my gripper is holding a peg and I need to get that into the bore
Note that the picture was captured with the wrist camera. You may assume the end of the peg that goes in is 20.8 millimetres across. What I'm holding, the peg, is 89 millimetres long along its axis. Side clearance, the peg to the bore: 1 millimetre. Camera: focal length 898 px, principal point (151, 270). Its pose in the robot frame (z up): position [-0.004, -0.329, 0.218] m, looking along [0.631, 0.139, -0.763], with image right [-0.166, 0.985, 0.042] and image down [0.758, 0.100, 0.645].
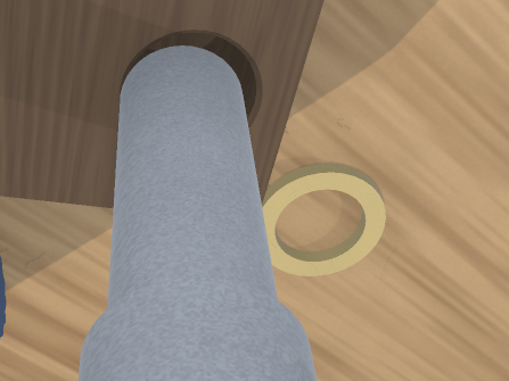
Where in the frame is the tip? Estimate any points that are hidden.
(181, 103)
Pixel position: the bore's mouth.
(191, 97)
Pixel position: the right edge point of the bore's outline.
(256, 86)
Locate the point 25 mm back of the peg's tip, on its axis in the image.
(185, 183)
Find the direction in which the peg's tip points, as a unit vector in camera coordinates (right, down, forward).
[0.00, -0.62, 0.79]
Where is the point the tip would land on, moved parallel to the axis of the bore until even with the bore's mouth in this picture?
(180, 93)
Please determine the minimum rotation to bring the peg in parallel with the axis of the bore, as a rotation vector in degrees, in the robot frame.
[-3, 2, 0]
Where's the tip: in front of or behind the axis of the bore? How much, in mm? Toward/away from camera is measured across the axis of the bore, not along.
1.0 mm in front
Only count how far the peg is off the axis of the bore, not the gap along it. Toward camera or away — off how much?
1.0 mm toward the camera.
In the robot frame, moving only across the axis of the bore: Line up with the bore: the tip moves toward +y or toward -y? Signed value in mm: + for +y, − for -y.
2.0
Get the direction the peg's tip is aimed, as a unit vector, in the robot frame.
[0.03, 0.05, -1.00]
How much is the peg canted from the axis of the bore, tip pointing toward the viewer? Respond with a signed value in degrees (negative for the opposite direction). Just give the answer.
-2
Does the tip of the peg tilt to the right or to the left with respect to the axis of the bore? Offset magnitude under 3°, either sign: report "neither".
neither
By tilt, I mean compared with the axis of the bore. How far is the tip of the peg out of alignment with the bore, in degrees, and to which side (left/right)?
2 degrees, right
